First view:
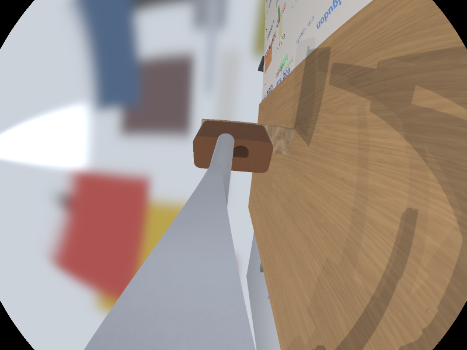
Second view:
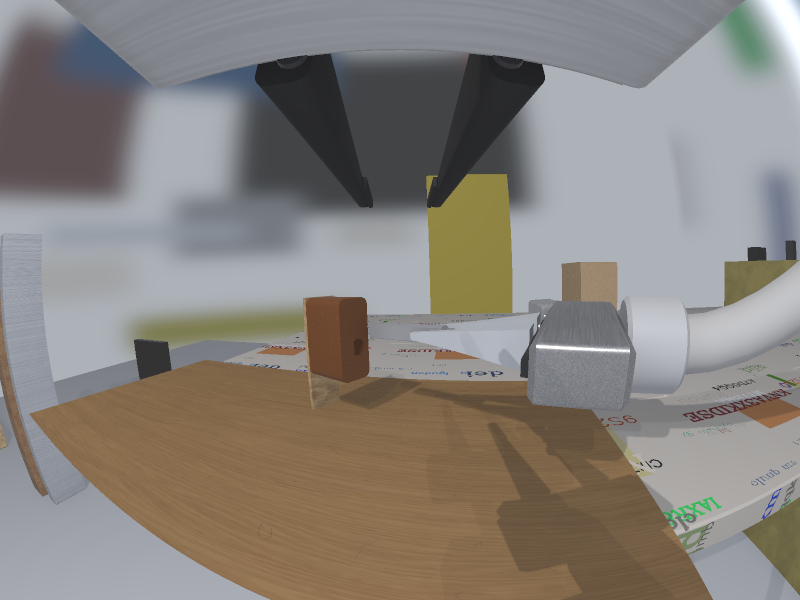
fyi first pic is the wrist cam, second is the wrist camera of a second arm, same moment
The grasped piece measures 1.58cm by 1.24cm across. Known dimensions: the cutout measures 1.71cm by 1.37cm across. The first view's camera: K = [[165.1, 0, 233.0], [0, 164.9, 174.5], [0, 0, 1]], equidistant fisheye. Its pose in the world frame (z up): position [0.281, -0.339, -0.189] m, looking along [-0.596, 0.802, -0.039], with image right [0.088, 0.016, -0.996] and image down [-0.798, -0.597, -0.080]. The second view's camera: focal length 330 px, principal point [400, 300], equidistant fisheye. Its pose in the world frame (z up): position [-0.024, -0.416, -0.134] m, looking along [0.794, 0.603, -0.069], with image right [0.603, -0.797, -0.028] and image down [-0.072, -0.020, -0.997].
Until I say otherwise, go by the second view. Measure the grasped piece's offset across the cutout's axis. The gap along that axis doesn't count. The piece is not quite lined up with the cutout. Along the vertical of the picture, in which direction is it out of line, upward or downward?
Upward
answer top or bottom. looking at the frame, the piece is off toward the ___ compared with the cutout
top
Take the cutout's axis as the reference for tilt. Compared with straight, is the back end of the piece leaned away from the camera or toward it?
Toward the camera
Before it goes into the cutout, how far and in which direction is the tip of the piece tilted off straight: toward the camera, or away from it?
3.3° away from the camera
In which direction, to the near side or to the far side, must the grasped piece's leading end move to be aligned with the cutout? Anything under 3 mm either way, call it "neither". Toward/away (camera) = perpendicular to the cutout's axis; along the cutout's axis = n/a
Near side
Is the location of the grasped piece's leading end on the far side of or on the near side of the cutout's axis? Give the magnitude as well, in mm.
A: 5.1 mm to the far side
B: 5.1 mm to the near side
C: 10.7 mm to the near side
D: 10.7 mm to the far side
D
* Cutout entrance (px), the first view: [240, 153]
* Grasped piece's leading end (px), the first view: [225, 141]
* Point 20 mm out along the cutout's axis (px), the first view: [240, 163]
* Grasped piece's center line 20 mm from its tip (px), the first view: [223, 152]
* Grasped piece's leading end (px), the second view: [372, 330]
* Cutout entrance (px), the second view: [358, 347]
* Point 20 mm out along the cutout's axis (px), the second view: [373, 349]
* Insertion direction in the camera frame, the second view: [-0.80, -0.02, 0.60]
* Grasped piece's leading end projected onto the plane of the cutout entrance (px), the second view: [367, 329]
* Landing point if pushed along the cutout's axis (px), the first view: [226, 138]
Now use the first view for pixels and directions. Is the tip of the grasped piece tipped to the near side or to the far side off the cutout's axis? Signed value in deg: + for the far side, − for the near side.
-2.8
